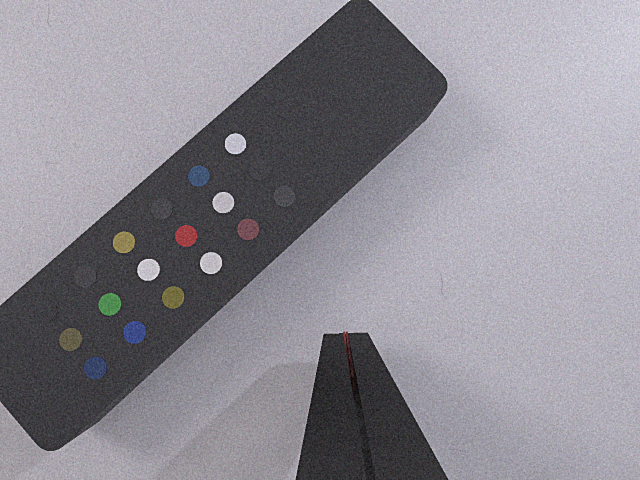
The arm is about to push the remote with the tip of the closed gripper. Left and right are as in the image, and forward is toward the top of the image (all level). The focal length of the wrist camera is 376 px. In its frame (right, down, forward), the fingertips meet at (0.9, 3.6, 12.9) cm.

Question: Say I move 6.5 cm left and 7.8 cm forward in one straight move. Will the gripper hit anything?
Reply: Yes
